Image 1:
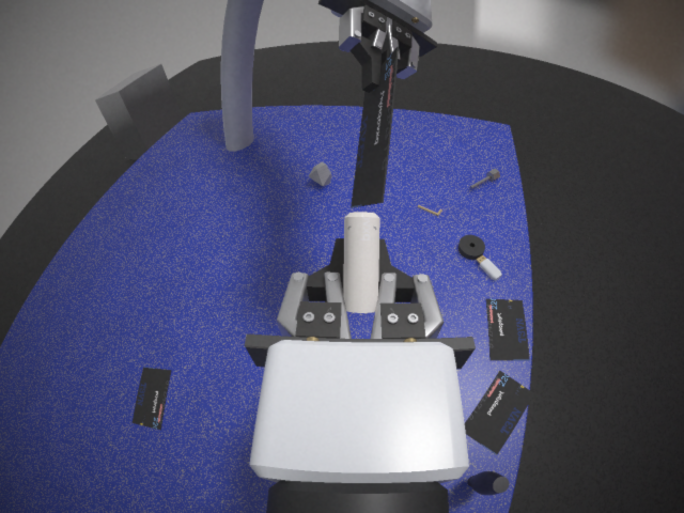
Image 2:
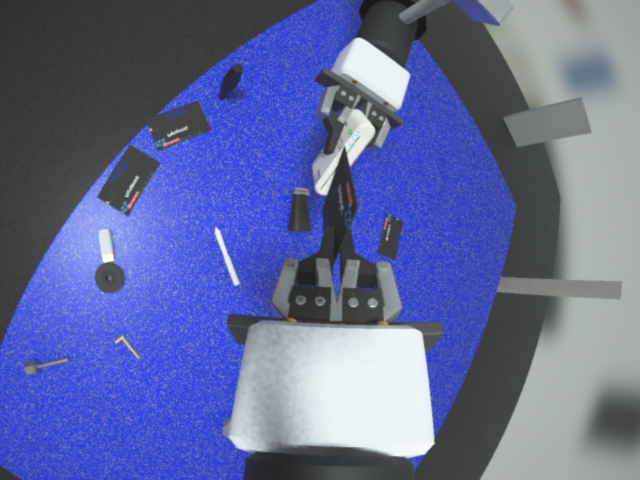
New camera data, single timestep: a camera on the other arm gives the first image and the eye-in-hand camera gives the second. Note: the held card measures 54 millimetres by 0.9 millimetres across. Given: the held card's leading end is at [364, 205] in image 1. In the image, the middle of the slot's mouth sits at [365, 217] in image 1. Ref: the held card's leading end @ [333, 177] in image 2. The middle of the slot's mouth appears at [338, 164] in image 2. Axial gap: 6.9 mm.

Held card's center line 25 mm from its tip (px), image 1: [369, 161]
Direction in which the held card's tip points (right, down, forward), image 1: [-0.12, 0.99, 0.08]
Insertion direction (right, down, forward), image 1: [-0.01, 1.00, 0.07]
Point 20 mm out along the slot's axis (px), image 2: [343, 176]
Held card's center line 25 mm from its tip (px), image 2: [334, 193]
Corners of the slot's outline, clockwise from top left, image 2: [358, 136], [359, 137], [321, 189], [319, 189]
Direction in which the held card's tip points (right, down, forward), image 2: [0.00, -0.61, 0.79]
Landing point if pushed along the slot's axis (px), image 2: [332, 173]
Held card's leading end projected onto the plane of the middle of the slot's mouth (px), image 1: [364, 218]
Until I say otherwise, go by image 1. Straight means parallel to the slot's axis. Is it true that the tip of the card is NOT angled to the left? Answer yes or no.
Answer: no
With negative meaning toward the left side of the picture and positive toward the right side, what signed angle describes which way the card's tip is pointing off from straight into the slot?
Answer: -6°
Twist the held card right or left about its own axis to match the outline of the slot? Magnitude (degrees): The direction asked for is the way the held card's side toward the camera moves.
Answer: 16 degrees left
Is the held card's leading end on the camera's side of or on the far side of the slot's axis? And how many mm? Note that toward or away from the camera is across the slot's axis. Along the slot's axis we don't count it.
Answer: 9.4 mm to the far side
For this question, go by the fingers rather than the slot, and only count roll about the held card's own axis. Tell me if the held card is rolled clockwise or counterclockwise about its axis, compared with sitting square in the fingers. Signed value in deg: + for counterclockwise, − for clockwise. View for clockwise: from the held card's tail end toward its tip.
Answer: -16
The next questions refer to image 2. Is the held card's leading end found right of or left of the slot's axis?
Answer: Left
